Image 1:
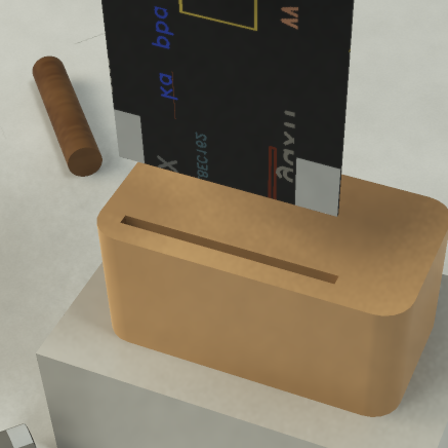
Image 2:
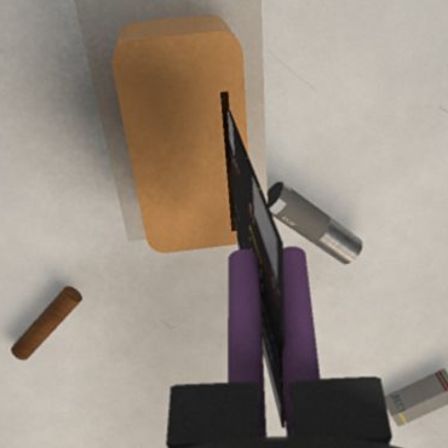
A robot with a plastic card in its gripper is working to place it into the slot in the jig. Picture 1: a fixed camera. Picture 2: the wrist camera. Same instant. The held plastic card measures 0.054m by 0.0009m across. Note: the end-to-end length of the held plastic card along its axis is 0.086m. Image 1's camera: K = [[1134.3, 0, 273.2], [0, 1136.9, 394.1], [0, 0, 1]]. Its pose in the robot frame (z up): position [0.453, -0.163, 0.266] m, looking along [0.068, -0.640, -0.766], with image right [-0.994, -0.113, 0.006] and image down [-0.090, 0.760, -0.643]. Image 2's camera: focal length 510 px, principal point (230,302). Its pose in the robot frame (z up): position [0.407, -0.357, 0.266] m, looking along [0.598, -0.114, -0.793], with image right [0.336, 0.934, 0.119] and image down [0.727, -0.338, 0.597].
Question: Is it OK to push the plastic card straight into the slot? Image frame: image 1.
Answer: Yes. It's lined up and straight, so slide it straight in.
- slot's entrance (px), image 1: (227,248)
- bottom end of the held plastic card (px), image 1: (226,185)
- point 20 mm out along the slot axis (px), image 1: (224,183)
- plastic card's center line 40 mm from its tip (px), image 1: (222,28)
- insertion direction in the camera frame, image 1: [-0.01, 0.64, 0.77]
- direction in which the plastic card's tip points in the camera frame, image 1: [-0.01, 0.64, 0.77]
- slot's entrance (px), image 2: (230,167)
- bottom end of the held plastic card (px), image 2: (234,188)
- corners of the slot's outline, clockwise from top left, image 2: (220,91), (228,91), (238,230), (231,231)
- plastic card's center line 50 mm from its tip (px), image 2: (256,262)
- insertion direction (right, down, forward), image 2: [-0.12, -0.60, 0.79]
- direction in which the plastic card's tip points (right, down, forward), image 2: [-0.12, -0.59, 0.80]
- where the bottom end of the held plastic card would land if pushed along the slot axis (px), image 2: (228,167)
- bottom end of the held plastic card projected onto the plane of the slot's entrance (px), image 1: (228,247)
